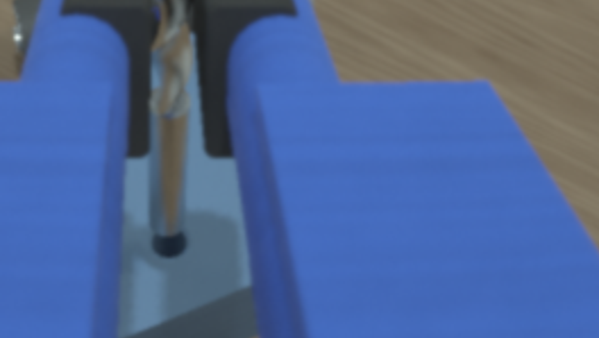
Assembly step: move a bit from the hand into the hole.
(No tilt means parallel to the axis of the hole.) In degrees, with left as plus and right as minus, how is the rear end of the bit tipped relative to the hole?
-2.7°

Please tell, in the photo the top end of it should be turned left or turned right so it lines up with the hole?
left

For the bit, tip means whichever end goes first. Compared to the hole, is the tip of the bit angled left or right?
Left.

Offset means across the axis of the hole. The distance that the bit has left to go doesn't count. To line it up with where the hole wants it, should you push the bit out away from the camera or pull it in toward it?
Push out

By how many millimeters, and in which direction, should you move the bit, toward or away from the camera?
4 mm away from the camera

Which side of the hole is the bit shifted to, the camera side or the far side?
The camera side, 4 mm.
